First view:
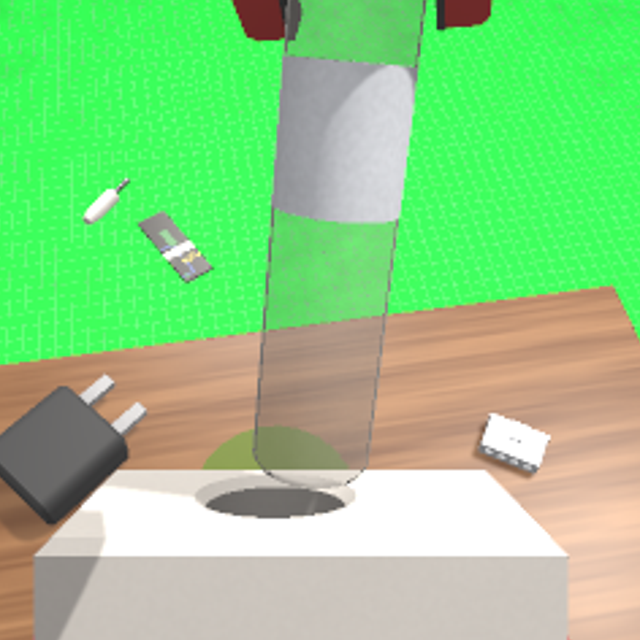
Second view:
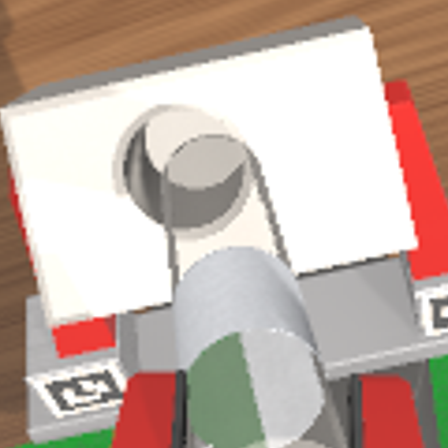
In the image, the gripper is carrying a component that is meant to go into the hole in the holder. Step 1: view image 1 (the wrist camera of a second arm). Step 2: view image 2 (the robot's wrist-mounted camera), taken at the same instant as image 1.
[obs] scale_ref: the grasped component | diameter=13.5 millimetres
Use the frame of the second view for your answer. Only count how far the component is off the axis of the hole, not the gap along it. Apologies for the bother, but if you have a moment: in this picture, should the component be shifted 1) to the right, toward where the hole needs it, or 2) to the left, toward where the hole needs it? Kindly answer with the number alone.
2

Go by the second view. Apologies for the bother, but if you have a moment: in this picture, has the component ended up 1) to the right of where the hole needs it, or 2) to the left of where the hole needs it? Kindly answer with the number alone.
1

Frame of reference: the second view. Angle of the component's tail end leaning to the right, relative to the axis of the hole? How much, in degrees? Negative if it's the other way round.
+8

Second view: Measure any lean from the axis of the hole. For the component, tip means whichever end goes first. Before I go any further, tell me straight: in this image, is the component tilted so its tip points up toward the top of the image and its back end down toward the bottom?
Yes

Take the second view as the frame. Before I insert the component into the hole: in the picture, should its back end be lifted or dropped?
Lifted
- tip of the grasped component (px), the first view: [309, 461]
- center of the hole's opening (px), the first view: [275, 494]
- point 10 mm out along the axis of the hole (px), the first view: [275, 410]
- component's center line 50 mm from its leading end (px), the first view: [355, 8]
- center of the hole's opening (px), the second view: [182, 171]
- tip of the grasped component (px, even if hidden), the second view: [211, 178]
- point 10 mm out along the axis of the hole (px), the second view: [176, 187]
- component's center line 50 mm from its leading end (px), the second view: [261, 427]
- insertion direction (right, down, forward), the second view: [0.00, -0.02, 1.00]
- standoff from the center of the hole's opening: 4.1 mm
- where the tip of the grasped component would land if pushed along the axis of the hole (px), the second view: [213, 172]
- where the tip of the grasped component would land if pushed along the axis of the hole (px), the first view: [309, 496]

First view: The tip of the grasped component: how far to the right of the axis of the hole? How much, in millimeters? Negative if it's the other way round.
+4.0
